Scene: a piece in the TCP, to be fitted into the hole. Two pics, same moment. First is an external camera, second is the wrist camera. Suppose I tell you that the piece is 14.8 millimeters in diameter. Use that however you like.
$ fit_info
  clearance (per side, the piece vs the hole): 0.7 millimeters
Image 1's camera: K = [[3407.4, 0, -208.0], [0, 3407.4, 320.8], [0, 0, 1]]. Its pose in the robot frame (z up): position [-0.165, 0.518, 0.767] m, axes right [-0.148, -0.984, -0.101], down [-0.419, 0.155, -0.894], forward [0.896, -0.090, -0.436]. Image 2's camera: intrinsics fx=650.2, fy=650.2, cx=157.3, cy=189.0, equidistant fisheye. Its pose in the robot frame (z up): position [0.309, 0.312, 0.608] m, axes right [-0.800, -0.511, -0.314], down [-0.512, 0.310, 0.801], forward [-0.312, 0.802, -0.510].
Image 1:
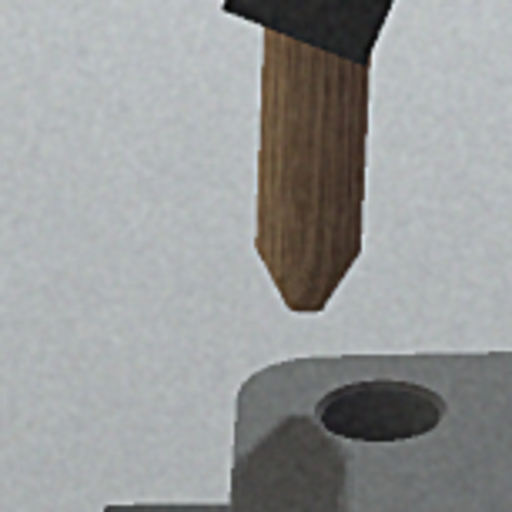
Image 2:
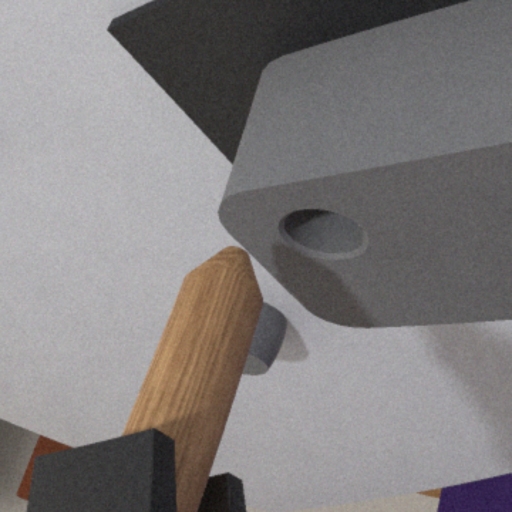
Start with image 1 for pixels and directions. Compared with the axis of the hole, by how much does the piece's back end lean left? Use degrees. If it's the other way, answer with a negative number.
-4

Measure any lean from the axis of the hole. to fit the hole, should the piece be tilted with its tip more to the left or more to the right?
right

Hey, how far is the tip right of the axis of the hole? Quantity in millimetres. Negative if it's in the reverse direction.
-9.9

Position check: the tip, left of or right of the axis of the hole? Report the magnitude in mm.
left, 9.9 mm

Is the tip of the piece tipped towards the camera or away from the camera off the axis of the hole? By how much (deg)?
towards, 7°

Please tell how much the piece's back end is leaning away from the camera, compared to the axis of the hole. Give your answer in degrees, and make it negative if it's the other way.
+7

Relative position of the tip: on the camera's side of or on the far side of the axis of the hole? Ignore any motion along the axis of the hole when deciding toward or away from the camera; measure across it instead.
far side

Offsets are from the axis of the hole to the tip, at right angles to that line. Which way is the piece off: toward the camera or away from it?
Away from the camera, 11.9 mm.

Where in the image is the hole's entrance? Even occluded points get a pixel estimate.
(380, 410)

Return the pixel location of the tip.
(305, 307)

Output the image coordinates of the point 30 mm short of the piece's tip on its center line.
(314, 102)

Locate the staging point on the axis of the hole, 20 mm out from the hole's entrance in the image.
(376, 280)

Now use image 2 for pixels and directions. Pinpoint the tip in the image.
(235, 254)

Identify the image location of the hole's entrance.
(323, 235)

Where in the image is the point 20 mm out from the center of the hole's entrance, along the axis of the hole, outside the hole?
(301, 328)

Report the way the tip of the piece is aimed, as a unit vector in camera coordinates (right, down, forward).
[0.33, -0.71, 0.62]

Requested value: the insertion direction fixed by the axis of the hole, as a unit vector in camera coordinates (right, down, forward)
[0.31, -0.80, 0.51]

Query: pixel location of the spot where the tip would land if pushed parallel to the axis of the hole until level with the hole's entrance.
(249, 208)

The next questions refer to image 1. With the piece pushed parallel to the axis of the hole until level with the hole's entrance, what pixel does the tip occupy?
(307, 373)
